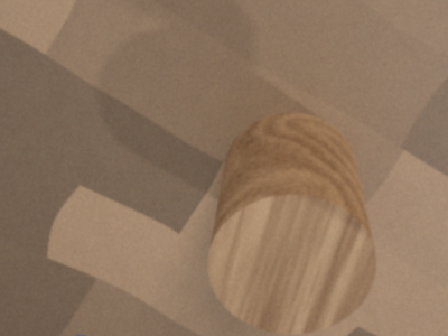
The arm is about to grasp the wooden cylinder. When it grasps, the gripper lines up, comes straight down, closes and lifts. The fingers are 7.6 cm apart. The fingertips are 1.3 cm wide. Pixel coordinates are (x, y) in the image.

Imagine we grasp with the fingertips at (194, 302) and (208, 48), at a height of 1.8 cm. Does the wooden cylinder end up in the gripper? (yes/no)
no
